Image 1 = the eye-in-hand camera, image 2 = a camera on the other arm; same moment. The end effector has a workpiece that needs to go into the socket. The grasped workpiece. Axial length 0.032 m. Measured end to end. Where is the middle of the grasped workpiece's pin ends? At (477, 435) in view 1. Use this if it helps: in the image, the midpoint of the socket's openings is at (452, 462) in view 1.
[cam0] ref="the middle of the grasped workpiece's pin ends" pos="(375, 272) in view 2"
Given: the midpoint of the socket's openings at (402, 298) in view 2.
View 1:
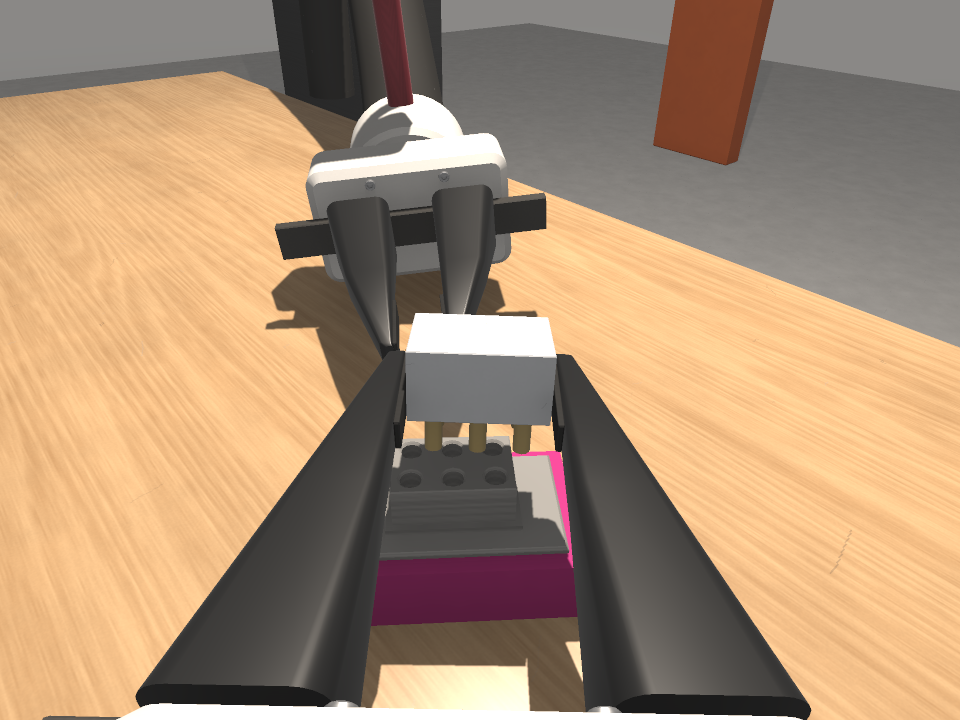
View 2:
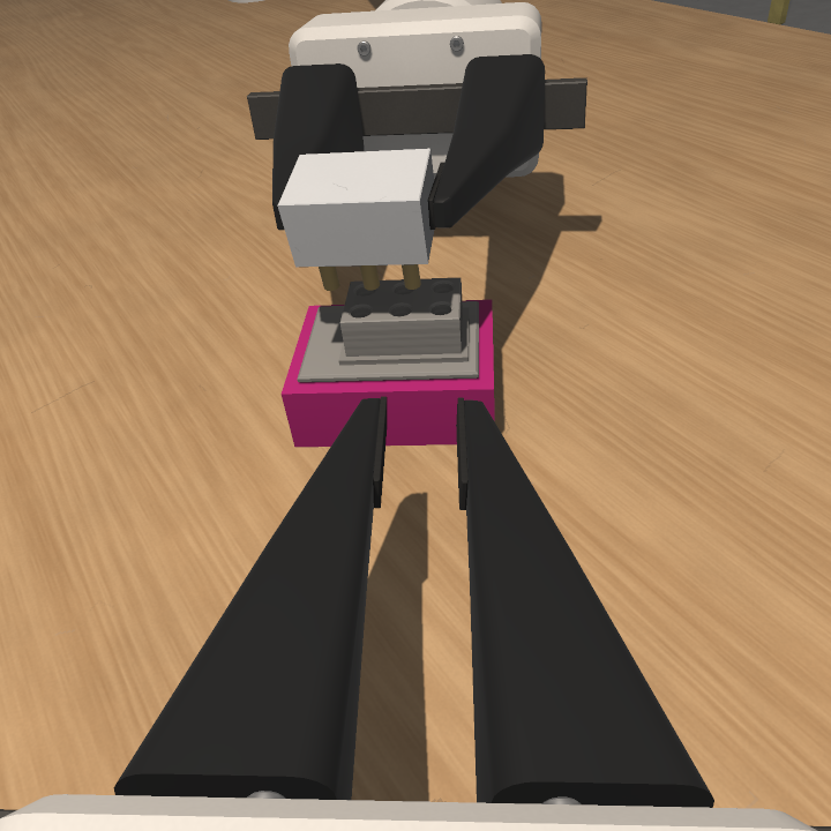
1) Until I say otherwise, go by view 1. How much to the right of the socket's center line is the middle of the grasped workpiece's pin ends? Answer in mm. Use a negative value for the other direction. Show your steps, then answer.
Lower end at (477, 435), socket at (452, 462)
Gap along the axis ≈ 9.5 mm
Pushed straight in, it lands at (477, 461)
Its miss has a component of 24.5 px right
Scale that way ≈ 3.46 px/mm
Offset = 24.5 / 3.46 = 7.1 mm
So: 7.1
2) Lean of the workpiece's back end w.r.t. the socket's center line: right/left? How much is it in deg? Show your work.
Lower end at (477, 435)
30 mm back along its center line: (481, 339)
If it were straight, that would be at (478, 346)
The difference has a component of 2.9 px right
At about 3.85 px/mm, that's 2.9 / 3.85 = 0.8 mm
Its back end leans asin(0.8 / 30) = 2° that way, so its lower end points left
So: right, 2 degrees
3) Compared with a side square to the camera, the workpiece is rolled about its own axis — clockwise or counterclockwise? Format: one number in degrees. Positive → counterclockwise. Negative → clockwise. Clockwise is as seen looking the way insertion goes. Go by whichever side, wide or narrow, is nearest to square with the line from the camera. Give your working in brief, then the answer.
Across its lower end, its midline runs from (429, 434) to (525, 437)
Square to the camera, that would run from (429, 433) to (525, 437)
So it's rolled about 1° counterclockwise
So: 1
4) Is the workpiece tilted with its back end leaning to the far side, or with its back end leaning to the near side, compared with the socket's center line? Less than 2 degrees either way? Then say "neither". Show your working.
Lower end at (477, 435)
30 mm back along its center line: (481, 339)
If it were straight, that would be at (478, 346)
The difference has a component of 7.8 px to the far side
At about 2.06 px/mm, that's 7.8 / 2.06 = 3.8 mm
Its back end leans asin(3.8 / 30) = 7° that way, so its lower end points to the near side
So: far side
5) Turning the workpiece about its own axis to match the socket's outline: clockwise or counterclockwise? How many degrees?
counterclockwise, 4 degrees
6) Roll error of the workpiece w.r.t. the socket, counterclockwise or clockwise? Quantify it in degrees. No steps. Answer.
clockwise, 4 degrees
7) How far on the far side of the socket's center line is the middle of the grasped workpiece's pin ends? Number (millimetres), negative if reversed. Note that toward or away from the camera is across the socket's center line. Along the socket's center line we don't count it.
0.5
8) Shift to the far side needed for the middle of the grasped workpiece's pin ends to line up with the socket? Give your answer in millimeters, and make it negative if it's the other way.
-0.5
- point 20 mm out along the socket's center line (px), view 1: (451, 407)
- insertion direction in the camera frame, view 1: [-0.01, 0.83, 0.55]
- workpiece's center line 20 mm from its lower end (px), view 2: (363, 213)
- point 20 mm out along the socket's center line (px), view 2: (395, 238)
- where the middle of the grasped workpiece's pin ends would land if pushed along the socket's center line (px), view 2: (378, 299)
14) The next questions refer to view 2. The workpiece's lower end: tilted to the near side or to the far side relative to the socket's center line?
far side
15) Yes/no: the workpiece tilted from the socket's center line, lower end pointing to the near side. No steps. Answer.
no
